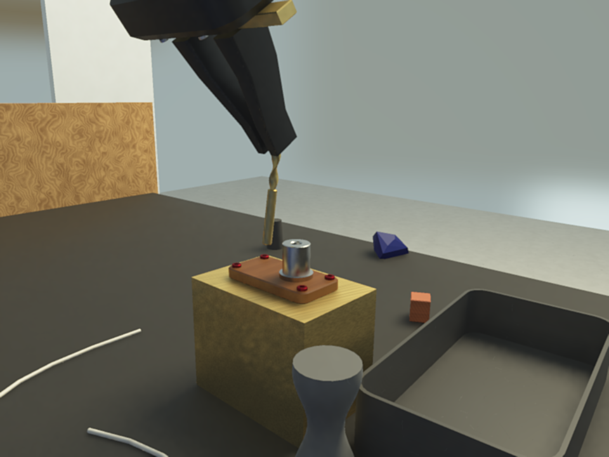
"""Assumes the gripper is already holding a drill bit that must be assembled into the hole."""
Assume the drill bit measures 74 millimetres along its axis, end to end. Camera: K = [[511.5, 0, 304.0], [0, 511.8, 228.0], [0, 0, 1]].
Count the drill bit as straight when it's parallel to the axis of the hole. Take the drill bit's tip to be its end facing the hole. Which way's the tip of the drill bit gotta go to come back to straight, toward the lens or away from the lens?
Away
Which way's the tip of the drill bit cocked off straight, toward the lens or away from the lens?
Toward
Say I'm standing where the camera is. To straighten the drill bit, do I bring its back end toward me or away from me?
Toward
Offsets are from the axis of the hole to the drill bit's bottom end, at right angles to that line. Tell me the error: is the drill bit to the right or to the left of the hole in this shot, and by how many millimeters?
To the left, 18.2 millimeters
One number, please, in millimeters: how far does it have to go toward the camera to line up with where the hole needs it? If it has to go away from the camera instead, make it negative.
-16.3 mm
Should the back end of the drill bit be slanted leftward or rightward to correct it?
It should be slanted leftward.
